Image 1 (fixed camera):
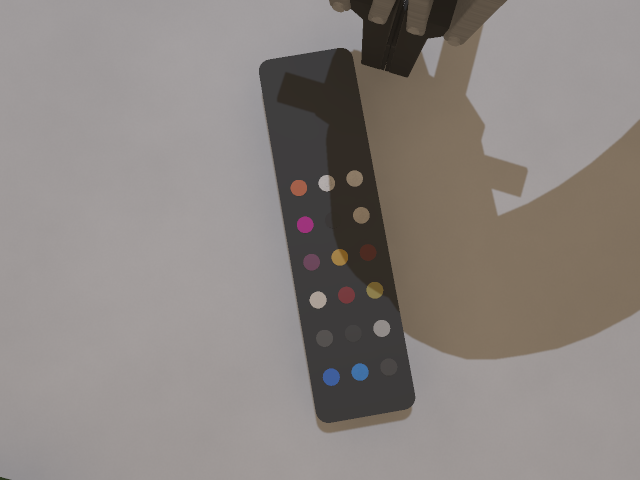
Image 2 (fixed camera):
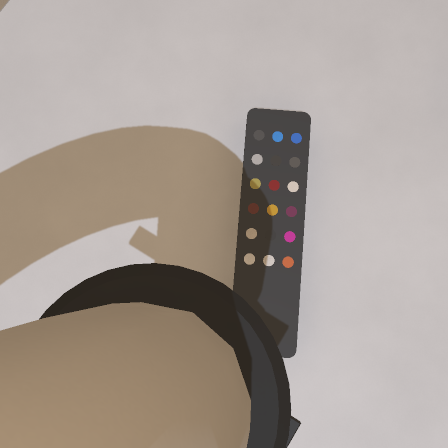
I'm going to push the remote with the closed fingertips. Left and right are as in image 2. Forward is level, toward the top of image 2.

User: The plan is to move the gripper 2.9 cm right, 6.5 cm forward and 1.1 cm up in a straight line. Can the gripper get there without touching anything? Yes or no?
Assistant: No
